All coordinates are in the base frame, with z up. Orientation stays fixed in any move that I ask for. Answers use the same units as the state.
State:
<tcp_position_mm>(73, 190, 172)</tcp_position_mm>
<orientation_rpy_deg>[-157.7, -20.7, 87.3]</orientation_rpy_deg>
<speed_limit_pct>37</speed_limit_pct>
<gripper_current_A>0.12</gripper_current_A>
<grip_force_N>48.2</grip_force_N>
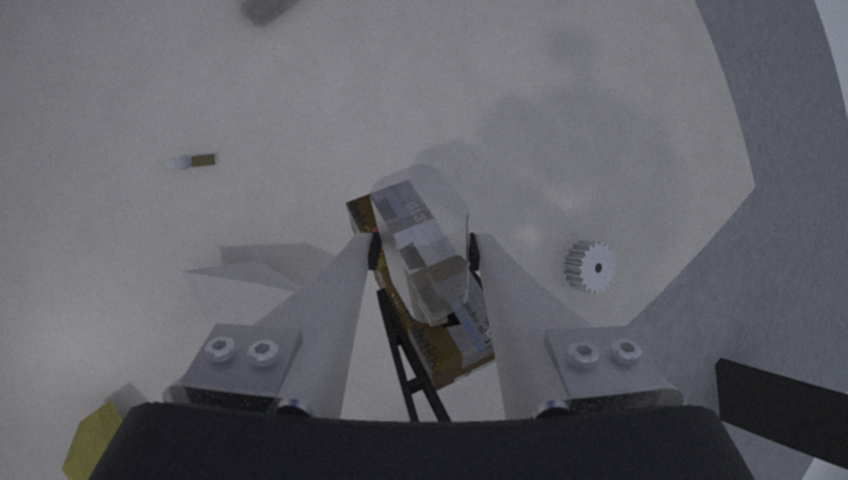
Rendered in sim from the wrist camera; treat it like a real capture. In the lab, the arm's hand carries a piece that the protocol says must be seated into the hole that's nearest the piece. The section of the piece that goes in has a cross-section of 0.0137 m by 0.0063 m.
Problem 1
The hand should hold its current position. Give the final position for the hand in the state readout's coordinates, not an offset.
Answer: (73, 190, 172)
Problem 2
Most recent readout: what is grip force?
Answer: 48.2 N
